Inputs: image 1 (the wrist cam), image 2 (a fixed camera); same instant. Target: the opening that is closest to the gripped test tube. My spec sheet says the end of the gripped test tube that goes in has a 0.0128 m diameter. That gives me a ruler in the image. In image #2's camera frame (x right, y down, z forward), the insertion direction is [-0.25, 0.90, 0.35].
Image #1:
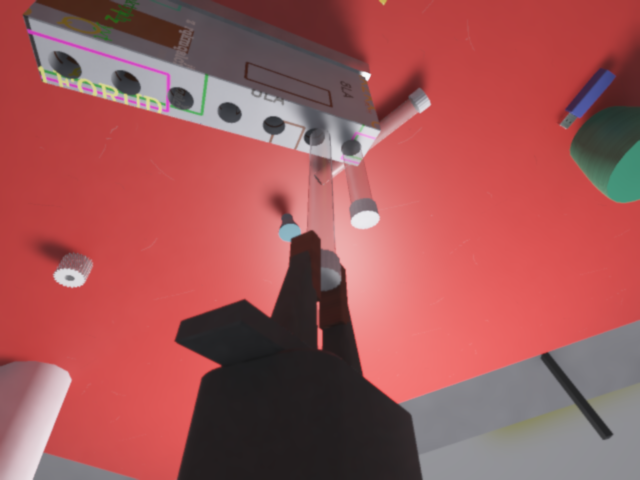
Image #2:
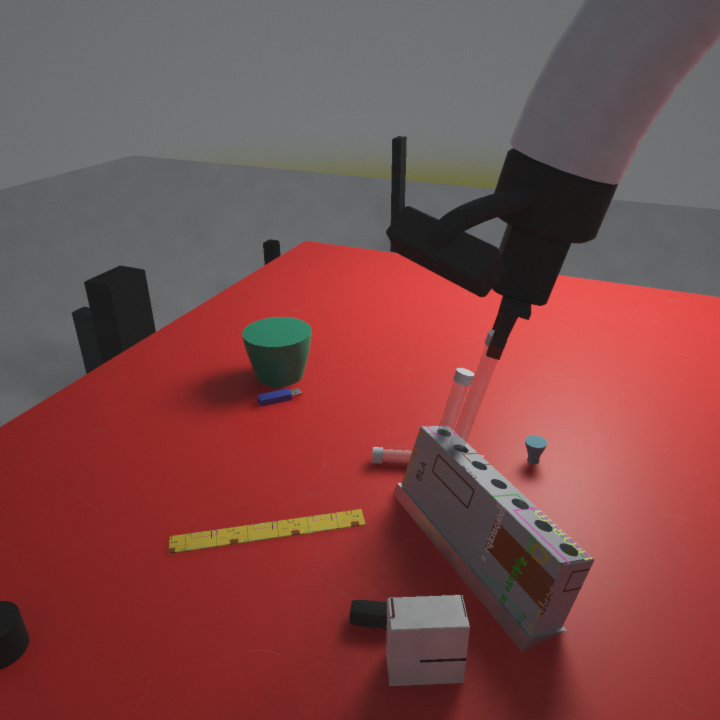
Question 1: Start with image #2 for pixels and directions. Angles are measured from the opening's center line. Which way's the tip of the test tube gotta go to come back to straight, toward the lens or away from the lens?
Toward
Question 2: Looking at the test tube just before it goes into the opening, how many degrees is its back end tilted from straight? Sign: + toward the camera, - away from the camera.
+9.5°
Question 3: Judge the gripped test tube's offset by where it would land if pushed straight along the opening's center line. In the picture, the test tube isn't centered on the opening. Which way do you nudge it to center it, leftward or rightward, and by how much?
Rightward, 4.2 mm
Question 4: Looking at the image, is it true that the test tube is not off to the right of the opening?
Yes
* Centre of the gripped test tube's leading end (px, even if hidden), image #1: (320, 137)
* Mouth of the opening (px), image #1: (314, 137)
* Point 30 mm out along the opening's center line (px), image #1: (317, 171)
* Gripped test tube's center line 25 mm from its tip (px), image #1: (320, 160)
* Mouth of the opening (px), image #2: (461, 448)
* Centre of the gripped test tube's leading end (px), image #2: (457, 444)
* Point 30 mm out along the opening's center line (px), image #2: (472, 417)
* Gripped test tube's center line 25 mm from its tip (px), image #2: (466, 420)
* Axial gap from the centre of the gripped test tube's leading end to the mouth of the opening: 2.6 mm
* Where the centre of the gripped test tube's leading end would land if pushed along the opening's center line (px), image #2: (456, 446)
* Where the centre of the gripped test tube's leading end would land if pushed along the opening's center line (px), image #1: (320, 134)
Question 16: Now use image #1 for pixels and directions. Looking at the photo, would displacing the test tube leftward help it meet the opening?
Yes
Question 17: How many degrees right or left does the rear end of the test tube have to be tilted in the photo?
3.7° right.
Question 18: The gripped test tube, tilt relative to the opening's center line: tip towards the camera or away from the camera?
Away
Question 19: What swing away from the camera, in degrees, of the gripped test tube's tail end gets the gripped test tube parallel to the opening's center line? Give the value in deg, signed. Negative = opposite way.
8.8
